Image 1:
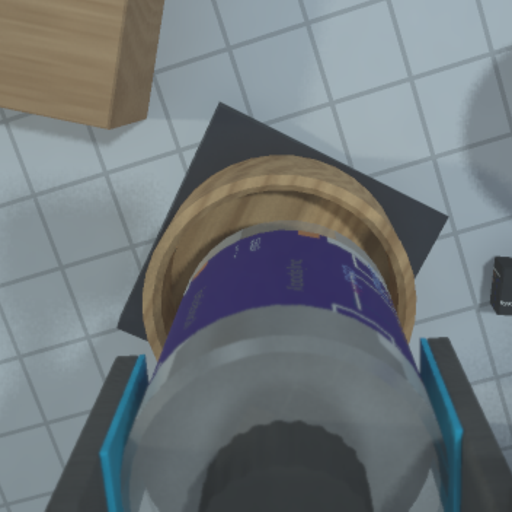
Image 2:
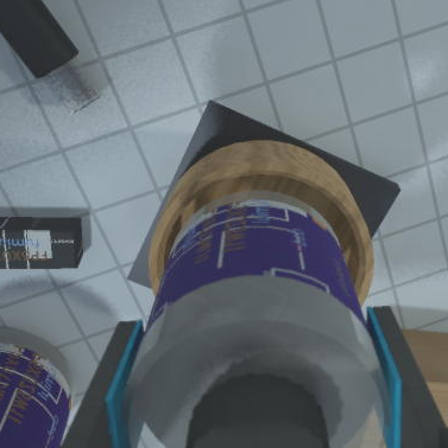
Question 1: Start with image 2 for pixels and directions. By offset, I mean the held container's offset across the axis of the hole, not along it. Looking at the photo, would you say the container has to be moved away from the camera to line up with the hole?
Yes
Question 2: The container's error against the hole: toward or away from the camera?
Toward
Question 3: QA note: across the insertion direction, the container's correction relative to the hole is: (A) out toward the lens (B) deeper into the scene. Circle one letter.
B
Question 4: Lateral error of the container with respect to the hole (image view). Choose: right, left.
Left
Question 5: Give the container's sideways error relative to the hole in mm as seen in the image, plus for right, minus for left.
-2 mm
